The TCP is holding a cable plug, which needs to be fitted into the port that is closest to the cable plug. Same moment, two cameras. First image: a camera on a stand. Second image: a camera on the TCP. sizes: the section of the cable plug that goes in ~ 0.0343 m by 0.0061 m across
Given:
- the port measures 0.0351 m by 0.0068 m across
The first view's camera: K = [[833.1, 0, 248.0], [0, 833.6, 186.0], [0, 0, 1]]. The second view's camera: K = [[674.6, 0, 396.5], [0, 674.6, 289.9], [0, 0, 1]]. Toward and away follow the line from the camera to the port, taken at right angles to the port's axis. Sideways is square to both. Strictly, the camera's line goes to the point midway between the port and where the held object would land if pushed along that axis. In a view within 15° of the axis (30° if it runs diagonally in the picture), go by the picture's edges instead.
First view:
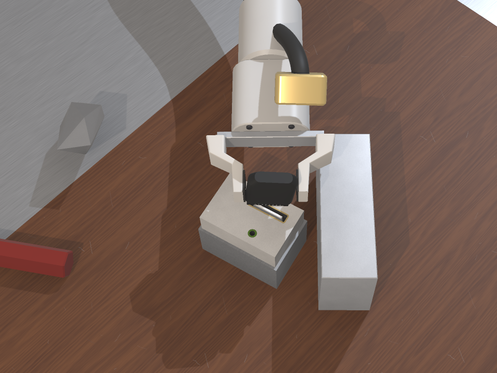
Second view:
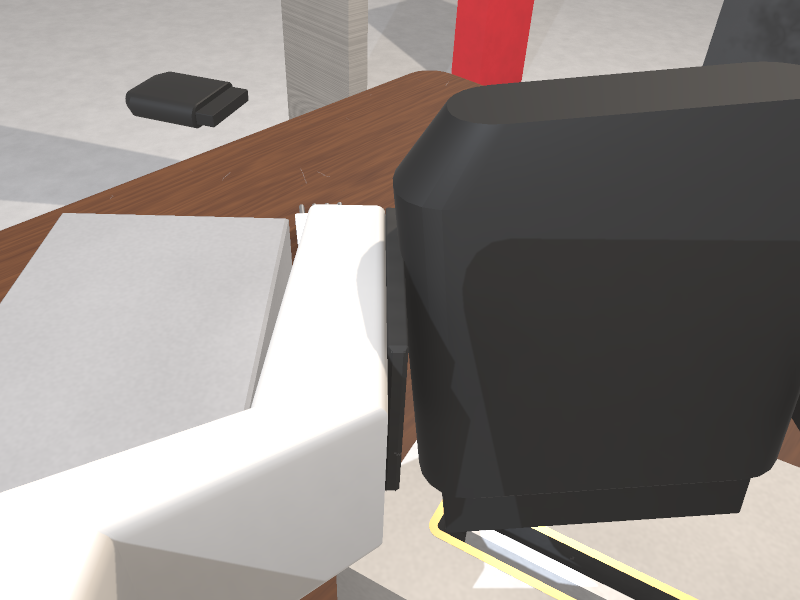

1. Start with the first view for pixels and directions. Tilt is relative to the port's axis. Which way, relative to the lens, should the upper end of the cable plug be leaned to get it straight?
Away from the lens
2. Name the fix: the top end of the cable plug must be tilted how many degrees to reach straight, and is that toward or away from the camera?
5 degrees away from the camera
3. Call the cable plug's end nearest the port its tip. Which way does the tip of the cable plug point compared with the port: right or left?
Left
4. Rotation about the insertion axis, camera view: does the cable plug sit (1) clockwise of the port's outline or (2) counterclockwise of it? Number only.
2
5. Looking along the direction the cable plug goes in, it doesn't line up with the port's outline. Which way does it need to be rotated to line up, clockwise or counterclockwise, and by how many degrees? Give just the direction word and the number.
clockwise 30
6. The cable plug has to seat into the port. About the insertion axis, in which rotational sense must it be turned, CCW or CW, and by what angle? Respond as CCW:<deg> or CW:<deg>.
CW:30
